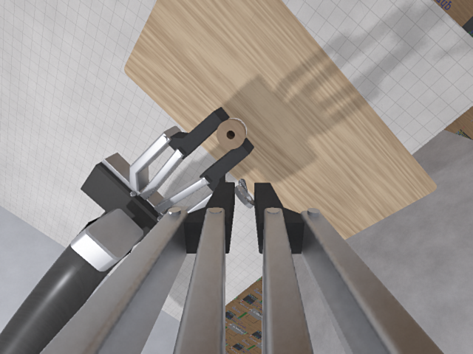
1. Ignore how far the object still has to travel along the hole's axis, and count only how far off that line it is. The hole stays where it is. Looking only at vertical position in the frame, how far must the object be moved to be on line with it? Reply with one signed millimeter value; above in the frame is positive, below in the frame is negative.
+30.7 mm
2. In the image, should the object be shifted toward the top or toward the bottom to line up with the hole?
Toward the top
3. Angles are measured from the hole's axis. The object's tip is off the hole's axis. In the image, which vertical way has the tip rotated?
Up
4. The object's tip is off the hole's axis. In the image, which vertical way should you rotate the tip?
Down
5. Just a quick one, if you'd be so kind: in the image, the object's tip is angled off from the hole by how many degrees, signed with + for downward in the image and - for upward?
-2°
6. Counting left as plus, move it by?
6.8 mm
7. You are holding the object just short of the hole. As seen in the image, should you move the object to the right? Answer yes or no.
No
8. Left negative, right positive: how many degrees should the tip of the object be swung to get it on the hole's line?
8°
